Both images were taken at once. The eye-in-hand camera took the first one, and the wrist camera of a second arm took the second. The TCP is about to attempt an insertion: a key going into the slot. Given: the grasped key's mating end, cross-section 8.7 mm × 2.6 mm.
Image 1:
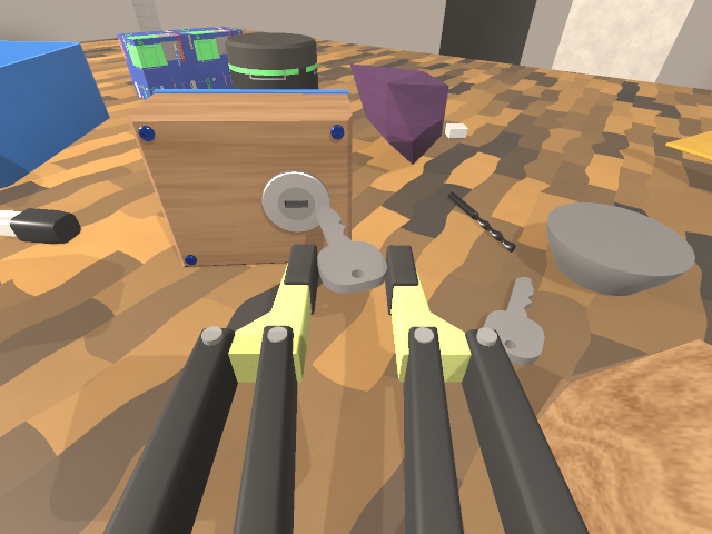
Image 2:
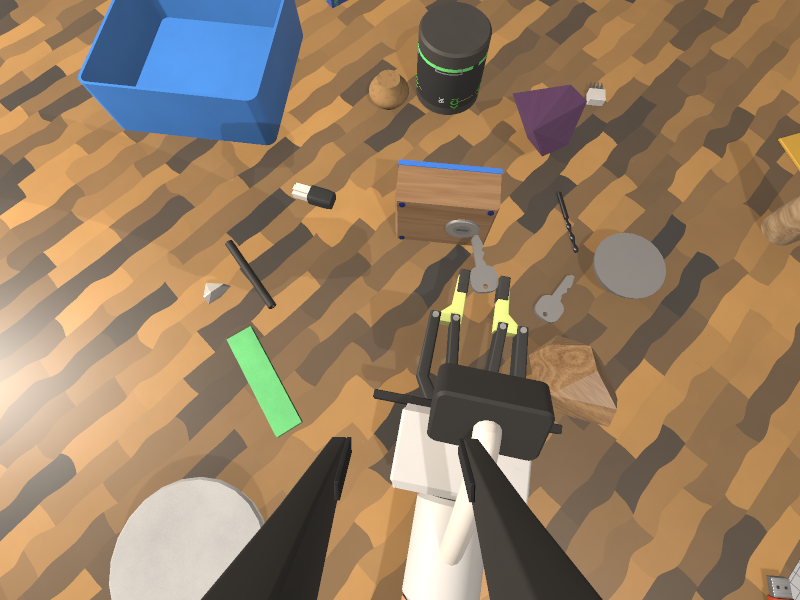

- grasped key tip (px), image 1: (325, 208)
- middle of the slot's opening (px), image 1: (296, 204)
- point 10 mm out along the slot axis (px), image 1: (295, 217)
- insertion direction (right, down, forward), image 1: [-0.10, -0.64, 0.76]
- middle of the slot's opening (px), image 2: (462, 230)
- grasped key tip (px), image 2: (476, 235)
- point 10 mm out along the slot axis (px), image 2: (461, 241)
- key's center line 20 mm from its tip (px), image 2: (480, 259)
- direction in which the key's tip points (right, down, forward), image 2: [-0.10, -0.95, 0.28]
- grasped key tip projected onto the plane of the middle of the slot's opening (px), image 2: (476, 232)
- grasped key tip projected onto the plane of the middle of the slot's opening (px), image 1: (325, 204)
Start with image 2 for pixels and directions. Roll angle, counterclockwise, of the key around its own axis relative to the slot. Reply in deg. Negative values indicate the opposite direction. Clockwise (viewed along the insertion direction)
0
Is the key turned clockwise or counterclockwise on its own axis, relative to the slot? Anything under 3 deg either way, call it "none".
none
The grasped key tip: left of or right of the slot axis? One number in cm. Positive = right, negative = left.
1.1
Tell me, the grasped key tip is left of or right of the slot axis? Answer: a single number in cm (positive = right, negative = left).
1.1
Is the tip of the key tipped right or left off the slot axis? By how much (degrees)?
12 deg left
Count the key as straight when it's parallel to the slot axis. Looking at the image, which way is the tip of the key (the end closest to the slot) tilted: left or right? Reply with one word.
left
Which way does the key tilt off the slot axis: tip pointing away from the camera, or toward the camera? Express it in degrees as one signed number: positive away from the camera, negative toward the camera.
-3
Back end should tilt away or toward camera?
toward
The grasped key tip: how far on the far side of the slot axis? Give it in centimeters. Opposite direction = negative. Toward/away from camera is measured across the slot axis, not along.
0.2
